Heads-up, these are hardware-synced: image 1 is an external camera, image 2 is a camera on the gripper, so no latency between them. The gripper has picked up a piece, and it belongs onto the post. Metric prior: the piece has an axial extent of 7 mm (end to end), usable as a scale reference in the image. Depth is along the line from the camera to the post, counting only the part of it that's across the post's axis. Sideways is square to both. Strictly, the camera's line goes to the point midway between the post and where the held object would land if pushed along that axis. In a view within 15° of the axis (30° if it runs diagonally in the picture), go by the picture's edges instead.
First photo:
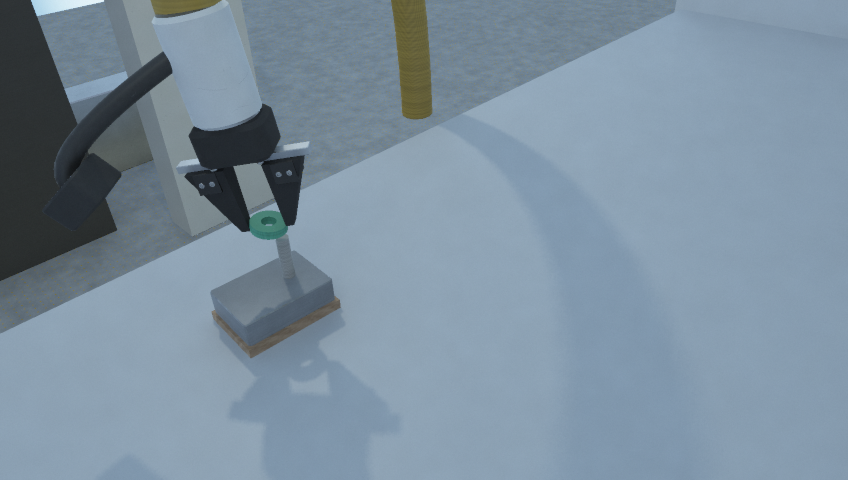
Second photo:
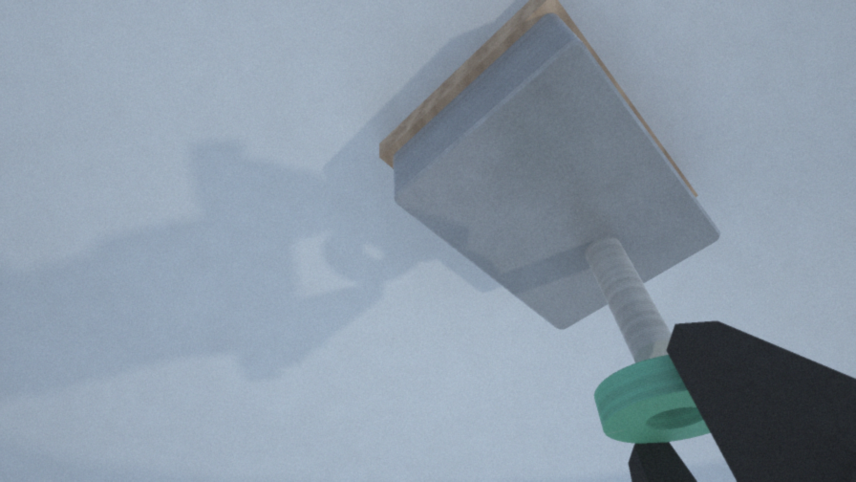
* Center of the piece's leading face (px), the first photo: (268, 228)
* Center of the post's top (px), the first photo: (281, 237)
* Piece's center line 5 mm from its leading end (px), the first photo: (268, 223)
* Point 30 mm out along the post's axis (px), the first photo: (275, 205)
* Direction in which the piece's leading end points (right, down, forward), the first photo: [-0.12, 0.80, 0.59]
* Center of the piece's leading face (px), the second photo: (663, 384)
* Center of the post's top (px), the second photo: (656, 354)
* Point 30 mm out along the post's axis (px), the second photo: (722, 480)
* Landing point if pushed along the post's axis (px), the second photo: (639, 337)
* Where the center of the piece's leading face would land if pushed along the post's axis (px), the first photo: (271, 241)
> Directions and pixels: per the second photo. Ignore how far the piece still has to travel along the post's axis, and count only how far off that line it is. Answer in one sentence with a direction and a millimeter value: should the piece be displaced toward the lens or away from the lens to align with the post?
It should be displaced 8.8 mm away from the lens.
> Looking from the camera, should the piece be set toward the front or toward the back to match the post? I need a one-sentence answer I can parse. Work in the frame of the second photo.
It should be set toward the back.
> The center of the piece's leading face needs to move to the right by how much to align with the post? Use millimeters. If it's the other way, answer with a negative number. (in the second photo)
1.6
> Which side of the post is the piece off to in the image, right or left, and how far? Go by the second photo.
Left, 1.6 mm
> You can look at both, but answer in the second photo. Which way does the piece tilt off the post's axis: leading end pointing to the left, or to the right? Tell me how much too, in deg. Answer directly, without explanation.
6° right
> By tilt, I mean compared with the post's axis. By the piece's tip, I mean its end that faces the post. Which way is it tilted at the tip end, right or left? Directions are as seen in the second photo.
right
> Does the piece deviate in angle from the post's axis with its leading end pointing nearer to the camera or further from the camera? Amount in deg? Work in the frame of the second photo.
7° nearer
